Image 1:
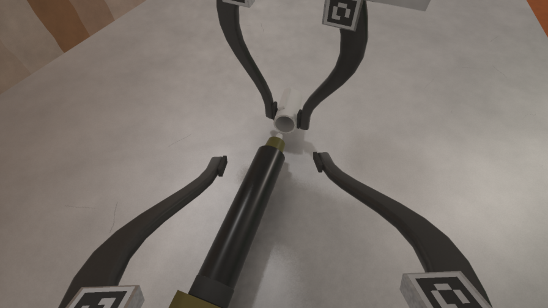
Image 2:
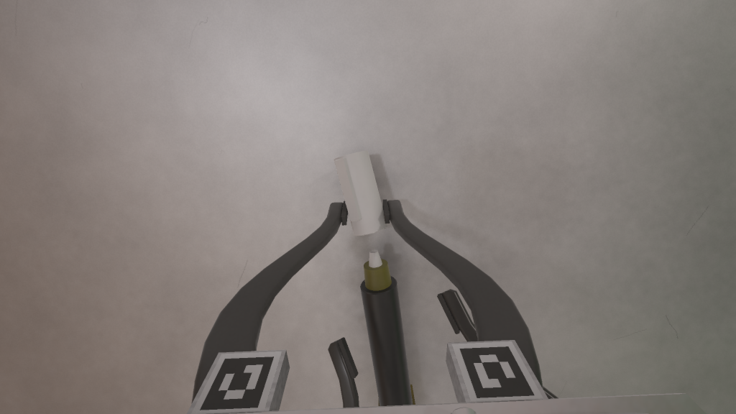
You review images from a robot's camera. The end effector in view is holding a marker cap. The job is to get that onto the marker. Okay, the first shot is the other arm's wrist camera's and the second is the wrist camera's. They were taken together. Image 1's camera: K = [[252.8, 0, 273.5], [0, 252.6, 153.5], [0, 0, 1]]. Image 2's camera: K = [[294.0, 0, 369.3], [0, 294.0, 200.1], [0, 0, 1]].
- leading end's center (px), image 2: (370, 230)
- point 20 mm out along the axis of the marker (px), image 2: (368, 216)
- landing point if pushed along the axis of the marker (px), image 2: (373, 251)
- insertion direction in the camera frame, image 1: [-0.32, 0.75, -0.57]
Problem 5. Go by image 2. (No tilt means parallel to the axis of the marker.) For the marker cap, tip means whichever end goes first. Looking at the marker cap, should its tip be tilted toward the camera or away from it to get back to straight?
away
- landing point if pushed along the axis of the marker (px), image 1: (280, 135)
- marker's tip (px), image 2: (373, 251)
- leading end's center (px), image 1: (284, 124)
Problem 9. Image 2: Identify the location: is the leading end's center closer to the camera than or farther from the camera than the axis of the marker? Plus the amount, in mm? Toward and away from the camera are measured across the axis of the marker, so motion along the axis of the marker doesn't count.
0 mm
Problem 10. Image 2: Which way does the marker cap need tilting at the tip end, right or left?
Left
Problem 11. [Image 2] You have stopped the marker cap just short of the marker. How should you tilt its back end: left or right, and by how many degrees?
Right, 6°
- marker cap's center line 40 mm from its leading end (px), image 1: (292, 98)
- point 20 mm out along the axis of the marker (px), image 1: (287, 117)
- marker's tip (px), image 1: (279, 135)
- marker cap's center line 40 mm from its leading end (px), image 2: (351, 157)
